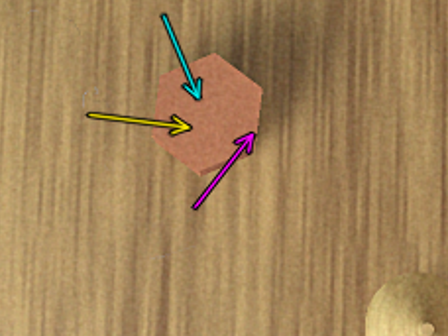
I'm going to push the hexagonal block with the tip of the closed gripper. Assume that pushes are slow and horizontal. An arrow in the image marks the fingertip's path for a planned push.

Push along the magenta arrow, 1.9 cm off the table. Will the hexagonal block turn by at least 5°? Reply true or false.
true
